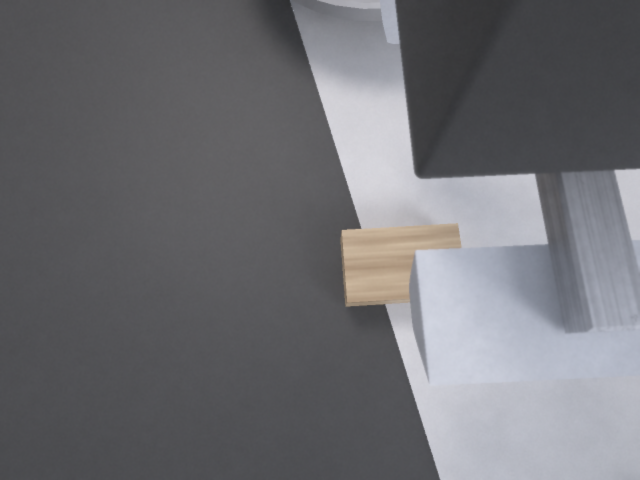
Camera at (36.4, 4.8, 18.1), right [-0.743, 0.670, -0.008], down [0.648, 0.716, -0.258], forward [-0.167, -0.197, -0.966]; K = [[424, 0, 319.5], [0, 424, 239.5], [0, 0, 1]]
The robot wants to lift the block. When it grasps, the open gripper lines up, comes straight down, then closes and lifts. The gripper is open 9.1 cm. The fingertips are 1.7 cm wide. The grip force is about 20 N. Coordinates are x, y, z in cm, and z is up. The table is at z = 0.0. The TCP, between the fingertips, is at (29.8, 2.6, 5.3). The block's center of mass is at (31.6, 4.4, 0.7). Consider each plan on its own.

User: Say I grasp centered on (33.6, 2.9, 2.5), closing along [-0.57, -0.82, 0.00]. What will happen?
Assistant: The fingers miss it, and close on air.

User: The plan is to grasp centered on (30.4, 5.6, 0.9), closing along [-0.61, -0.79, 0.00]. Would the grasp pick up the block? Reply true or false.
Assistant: true

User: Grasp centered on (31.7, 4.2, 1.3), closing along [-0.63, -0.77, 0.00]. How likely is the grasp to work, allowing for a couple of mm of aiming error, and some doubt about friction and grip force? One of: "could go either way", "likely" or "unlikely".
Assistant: could go either way

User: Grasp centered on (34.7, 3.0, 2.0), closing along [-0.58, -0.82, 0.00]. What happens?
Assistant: The fingers miss it, and close on air.

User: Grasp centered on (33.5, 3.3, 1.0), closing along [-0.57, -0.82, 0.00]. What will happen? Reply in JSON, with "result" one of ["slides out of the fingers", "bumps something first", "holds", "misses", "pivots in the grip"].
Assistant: {"result": "holds"}

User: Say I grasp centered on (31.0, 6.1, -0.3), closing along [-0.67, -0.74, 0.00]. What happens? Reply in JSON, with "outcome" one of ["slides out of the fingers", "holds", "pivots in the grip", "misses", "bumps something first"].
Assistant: {"outcome": "bumps something first"}
